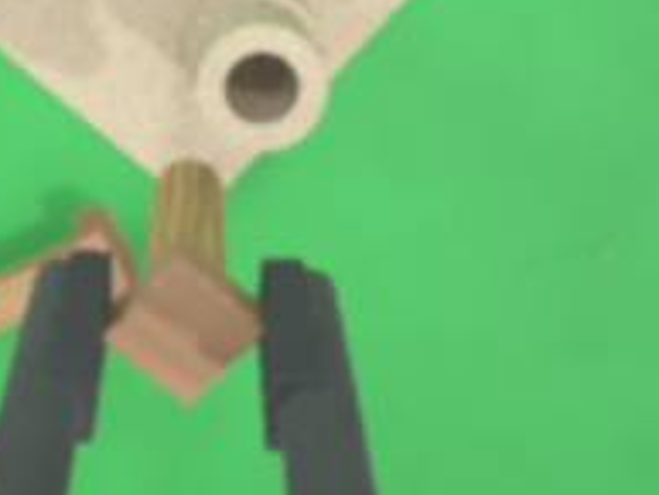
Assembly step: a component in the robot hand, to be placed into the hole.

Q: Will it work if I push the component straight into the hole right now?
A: No. Shift the component 15 mm to the right and 17 mm nearer to the camera. Then guide it straight in.
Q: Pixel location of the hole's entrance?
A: (261, 88)
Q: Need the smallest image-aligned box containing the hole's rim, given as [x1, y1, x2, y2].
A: [223, 51, 299, 125]
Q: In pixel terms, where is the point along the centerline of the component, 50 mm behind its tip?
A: (184, 315)
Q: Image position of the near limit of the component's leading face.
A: (187, 163)
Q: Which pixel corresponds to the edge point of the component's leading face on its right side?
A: (216, 187)
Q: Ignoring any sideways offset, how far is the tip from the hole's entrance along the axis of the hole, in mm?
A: 7 mm
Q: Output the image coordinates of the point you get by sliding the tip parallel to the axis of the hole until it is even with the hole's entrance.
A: (189, 175)
